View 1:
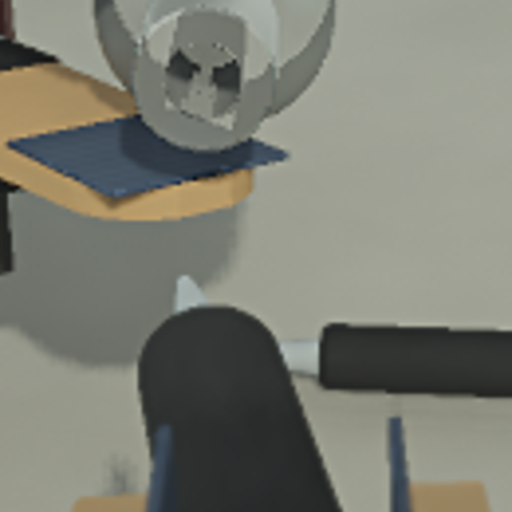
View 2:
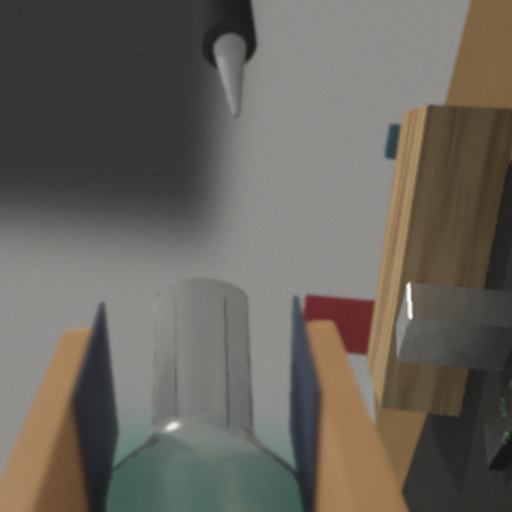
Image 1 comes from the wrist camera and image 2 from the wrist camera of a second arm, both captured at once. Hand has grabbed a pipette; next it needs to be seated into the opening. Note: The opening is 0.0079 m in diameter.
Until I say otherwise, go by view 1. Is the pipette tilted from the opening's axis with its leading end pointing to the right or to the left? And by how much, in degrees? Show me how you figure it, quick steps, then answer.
Leading end at (184, 282)
30 mm back along its center line: (222, 416)
If it were straight, that would be at (162, 433)
The difference has a component of 56.0 px to the right
At about 14.27 px/mm, that's 56.0 / 14.27 = 3.9 mm
Its back end leans asin(3.9 / 30) = 7° that way, so its leading end points to the left
Answer: left, 7°

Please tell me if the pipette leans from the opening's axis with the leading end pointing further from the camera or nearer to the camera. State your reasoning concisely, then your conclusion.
Leading end at (184, 282)
30 mm back along its center line: (222, 416)
If it were straight, that would be at (162, 433)
The difference has a component of 24.4 px nearer to the camera
At about 12.94 px/mm, that's 24.4 / 12.94 = 1.9 mm
Its back end leans asin(1.9 / 30) = 4° that way, so its leading end points further from the camera
Answer: further

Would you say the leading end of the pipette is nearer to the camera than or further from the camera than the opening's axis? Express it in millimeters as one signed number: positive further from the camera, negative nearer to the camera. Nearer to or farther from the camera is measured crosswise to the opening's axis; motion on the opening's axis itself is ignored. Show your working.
View 1: leading end at (184, 282), opening at (203, 81)
View 2: leading end at (236, 115), opening at (200, 301)
Let g be the gap along the axis, d the offset away from view 1's camera, and s the offset to the right in view 1
s ≈ 1.2 mm
In view 1 it looks 16.5 mm out along the axis: 0.26 g + 0.97 d - 0.01 s = 16.5
In view 2 it looks 33.5 mm out along the axis: 0.86 g + 0.12 d - 0.5 s = 33.5
Solving: g = 38.7 mm, d = 6.6 mm
Answer: 6.6

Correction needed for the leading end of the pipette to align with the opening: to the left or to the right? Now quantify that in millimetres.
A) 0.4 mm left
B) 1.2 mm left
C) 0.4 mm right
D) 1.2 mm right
B
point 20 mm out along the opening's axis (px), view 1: (193, 138)
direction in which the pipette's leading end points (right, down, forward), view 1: [-0.12, -0.42, 0.90]
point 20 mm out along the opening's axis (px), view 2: (200, 200)
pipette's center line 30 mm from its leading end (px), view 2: (226, 22)
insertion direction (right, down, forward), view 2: [-0.02, 0.90, -0.44]
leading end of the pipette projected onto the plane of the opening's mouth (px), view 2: (244, 299)
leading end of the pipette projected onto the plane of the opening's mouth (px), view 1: (204, 147)
